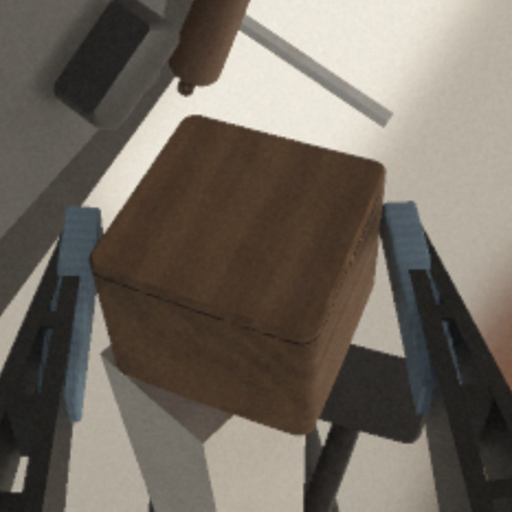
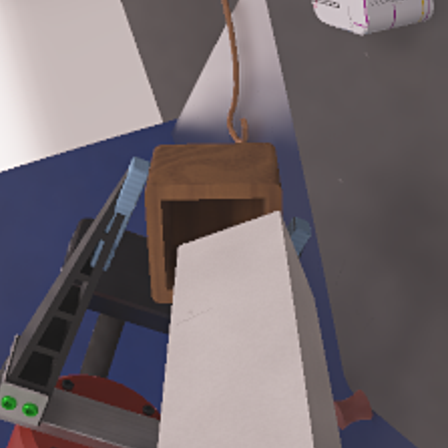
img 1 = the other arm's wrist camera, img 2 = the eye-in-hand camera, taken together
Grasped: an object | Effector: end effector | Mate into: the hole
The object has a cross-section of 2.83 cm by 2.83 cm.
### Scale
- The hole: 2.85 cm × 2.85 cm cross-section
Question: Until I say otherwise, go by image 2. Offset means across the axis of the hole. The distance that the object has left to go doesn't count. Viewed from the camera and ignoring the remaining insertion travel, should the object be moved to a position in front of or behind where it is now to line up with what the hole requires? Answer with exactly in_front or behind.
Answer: in_front

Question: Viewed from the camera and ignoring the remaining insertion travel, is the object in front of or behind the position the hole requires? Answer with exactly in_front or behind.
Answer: behind

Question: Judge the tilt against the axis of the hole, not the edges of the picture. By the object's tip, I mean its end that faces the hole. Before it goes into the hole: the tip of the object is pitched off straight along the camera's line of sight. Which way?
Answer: Away from the lens

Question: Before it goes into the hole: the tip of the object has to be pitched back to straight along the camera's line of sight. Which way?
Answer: Toward the lens

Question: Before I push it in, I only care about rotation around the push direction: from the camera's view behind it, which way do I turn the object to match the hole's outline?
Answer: Clockwise

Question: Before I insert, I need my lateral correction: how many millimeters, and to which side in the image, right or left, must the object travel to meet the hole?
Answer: 8.9 mm, left
